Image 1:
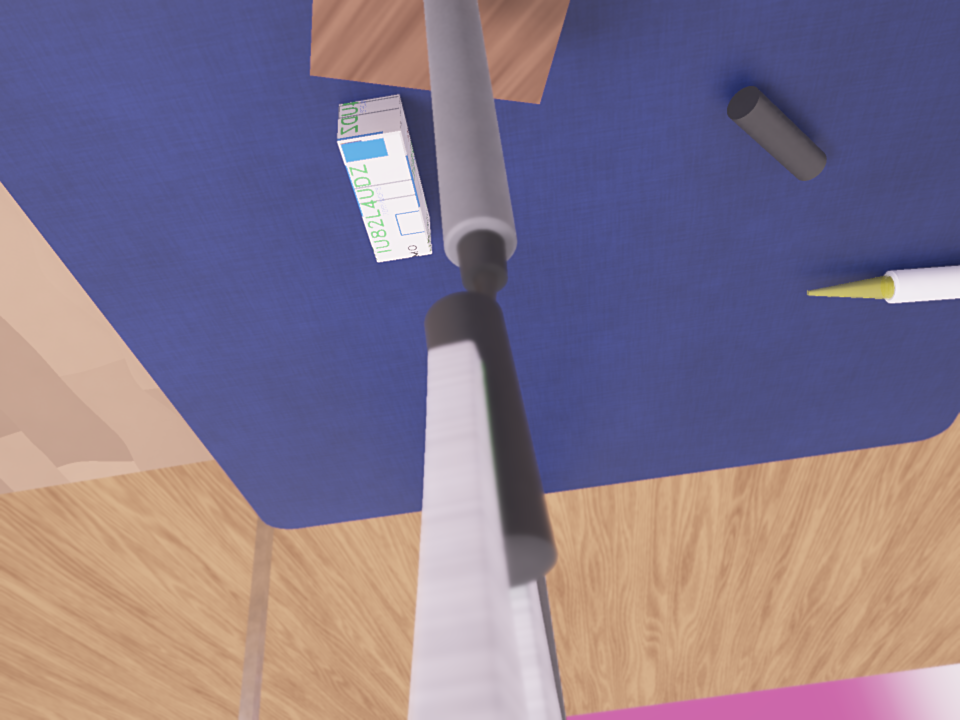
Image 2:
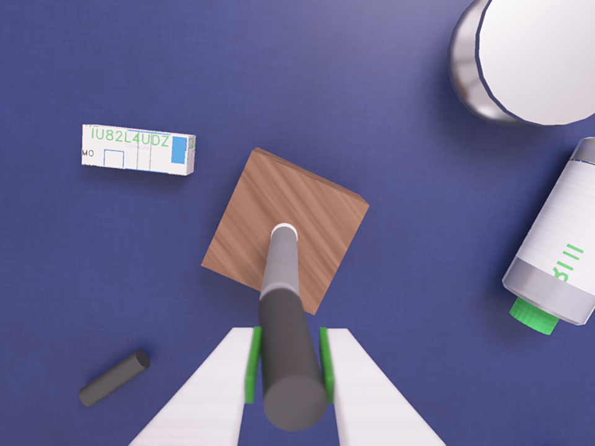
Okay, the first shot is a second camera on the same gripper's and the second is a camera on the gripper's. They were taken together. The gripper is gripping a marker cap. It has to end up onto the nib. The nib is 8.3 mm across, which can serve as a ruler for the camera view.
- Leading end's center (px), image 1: [463, 320]
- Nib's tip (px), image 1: [487, 302]
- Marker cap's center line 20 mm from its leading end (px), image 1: [480, 417]
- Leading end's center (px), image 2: [280, 308]
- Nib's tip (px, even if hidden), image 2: [278, 317]
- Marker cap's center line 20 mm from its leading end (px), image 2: [286, 344]
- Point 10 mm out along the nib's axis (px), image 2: [277, 332]
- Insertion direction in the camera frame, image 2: [-0.01, -0.19, 0.98]
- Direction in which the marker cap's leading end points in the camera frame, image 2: [-0.10, -0.26, 0.96]
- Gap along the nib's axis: 3.1 mm
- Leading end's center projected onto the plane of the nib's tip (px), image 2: [280, 304]
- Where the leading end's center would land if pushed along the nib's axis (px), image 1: [462, 305]
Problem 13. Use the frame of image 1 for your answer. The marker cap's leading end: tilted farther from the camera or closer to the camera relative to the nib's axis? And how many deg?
6° farther
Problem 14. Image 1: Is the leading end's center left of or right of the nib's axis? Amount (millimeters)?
4.1 mm left
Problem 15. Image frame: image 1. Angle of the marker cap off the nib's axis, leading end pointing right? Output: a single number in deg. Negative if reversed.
-3
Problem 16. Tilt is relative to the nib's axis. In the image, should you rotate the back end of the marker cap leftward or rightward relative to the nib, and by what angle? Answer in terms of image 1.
Leftward, 3°
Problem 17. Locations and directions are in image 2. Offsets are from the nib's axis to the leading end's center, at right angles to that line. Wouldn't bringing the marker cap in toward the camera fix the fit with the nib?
No
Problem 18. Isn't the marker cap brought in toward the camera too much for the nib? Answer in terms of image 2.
Yes
